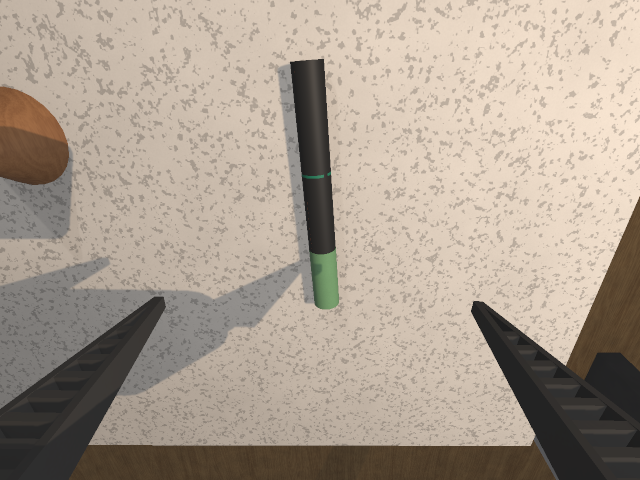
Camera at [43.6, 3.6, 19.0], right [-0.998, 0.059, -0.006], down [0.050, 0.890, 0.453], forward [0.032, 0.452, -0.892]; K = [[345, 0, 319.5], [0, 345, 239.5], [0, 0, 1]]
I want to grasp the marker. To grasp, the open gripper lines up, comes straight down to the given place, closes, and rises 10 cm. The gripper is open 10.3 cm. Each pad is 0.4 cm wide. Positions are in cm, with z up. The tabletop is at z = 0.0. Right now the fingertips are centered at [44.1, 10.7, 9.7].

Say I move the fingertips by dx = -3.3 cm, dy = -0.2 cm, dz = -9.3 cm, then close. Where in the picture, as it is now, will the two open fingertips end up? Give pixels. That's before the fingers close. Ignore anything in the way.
[287, 196] and [467, 199]

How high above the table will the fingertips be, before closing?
0.4 cm

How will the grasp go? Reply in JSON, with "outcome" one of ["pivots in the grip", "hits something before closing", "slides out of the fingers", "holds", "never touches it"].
{"outcome": "holds"}
